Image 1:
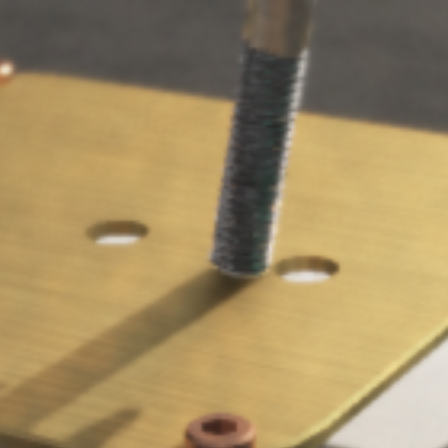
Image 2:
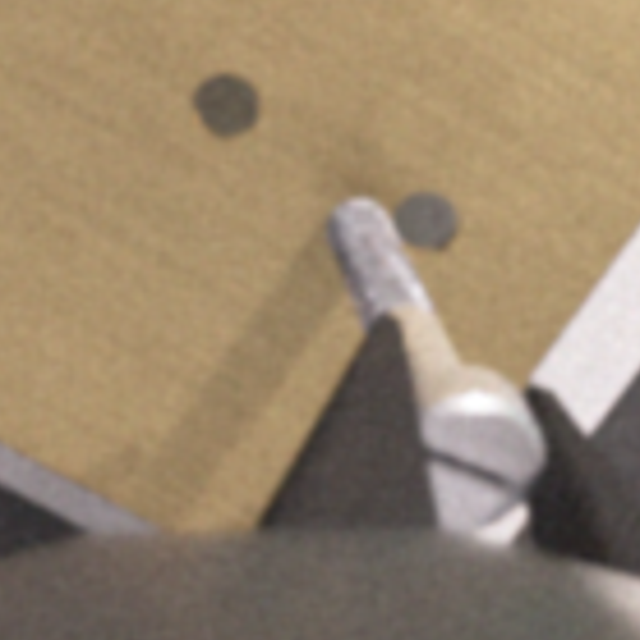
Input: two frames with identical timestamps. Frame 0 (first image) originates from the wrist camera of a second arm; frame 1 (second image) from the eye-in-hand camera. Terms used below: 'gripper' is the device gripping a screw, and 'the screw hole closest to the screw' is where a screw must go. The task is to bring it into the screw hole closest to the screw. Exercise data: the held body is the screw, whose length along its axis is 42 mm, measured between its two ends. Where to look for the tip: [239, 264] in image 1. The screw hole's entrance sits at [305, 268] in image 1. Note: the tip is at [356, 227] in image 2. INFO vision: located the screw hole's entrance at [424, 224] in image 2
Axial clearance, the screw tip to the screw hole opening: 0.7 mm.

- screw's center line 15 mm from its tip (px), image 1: [263, 114]
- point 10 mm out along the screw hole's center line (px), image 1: [305, 165]
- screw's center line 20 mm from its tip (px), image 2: [401, 326]
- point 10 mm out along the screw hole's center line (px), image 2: [430, 260]
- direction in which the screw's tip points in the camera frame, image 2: [-0.16, -0.40, 0.90]
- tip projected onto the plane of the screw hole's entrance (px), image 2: [356, 225]
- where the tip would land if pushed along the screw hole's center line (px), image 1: [239, 271]
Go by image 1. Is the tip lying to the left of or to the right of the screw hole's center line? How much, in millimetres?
left, 6 mm
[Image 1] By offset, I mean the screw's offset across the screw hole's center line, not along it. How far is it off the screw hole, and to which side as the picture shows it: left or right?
6 mm to the left
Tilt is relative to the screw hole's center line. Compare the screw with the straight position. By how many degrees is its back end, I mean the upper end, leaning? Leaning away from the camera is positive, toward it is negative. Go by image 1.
-5°
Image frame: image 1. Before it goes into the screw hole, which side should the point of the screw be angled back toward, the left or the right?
It should be angled back toward the right.
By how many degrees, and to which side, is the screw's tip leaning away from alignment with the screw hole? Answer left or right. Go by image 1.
10 degrees, left
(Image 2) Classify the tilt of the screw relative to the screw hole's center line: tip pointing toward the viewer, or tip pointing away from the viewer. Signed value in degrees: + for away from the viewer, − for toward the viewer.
-7
